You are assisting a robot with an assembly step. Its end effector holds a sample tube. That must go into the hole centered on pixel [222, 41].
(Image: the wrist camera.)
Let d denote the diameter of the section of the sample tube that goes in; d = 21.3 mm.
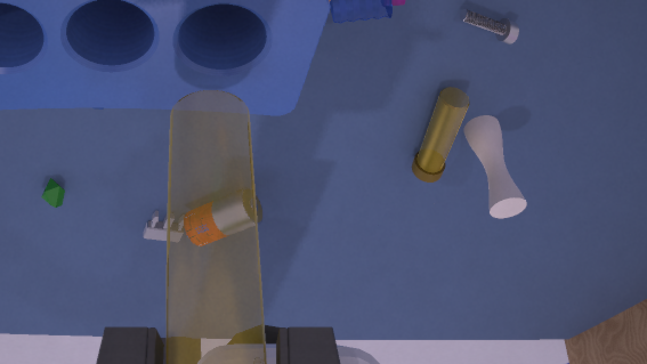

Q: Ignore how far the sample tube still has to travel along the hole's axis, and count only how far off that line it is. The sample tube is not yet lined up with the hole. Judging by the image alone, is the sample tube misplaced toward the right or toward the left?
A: Toward the left
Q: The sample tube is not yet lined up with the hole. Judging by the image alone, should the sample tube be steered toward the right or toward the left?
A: Toward the right
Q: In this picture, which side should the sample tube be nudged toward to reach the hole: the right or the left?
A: It should be nudged toward the right.
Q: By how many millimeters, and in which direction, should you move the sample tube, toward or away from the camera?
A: 14.2 mm toward the camera
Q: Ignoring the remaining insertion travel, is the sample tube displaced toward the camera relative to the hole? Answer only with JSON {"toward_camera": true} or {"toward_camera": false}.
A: {"toward_camera": false}
